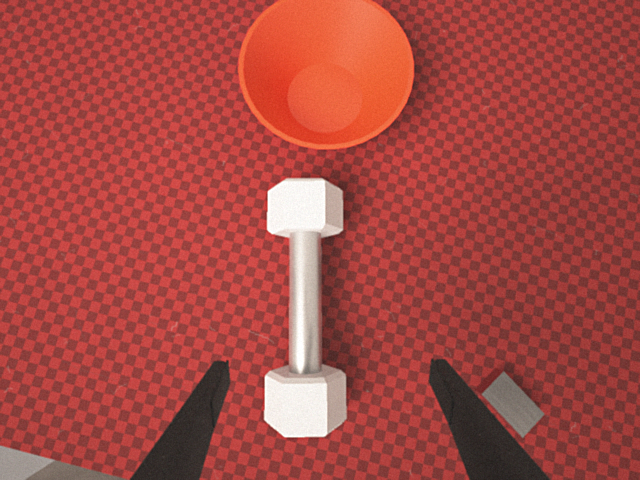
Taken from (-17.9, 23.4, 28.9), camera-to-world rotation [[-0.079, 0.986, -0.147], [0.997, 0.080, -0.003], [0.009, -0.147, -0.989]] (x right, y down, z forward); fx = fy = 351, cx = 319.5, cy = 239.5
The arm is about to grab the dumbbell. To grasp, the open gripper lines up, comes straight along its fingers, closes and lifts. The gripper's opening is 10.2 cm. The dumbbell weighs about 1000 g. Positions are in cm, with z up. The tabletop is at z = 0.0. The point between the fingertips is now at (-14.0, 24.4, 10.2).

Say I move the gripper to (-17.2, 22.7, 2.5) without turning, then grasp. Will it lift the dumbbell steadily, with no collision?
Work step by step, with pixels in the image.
Open fingertips: (237, 301) and (374, 300)
Their height above the table: 2.5 cm
Way in: clear.
The fingers overlap it by 1.7 cm from their tips.
Width at the pads: 2.3 cm
Once gripped, the pads press on it head-on.
Weight: about 1000 g
Center of mass: (305, 300)
The pads can hold that.
Answer: Yes

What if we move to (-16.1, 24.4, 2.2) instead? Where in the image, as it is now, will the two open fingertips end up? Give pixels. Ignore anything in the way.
(259, 318) and (396, 317)

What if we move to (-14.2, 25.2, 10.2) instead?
(246, 368) and (445, 366)

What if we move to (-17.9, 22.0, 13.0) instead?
(171, 290) and (399, 289)
